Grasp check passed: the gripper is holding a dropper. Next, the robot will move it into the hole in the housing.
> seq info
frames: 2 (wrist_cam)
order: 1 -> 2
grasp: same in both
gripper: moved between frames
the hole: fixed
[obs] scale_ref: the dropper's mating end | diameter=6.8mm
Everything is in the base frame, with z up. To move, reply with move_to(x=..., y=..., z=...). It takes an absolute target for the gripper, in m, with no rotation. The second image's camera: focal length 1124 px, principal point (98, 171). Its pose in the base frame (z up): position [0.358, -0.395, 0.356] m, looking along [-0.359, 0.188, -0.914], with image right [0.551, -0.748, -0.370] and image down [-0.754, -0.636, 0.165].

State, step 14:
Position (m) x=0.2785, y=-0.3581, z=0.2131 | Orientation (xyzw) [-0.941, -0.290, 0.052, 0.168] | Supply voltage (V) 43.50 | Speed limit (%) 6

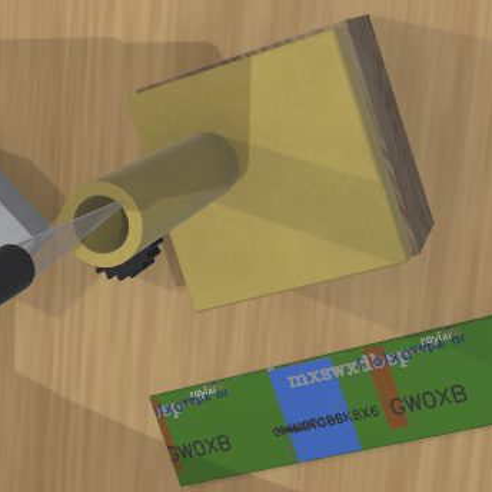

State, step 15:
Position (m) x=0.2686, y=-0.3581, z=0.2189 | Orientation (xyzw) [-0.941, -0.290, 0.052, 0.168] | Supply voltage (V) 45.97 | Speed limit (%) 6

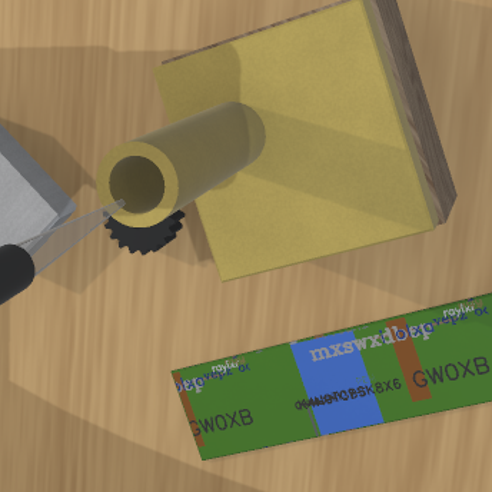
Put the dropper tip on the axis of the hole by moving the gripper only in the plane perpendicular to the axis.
move_to(x=0.2696, y=-0.3565, z=0.2189)

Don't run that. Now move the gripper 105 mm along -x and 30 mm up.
move_to(x=0.1636, y=-0.3581, z=0.2489)
